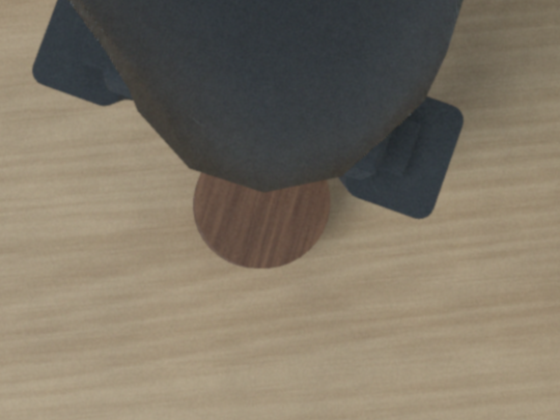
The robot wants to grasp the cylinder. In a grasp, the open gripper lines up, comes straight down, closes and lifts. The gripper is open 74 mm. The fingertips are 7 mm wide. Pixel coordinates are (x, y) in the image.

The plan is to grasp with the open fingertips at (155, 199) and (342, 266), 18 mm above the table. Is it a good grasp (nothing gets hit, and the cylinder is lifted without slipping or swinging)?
Yes.
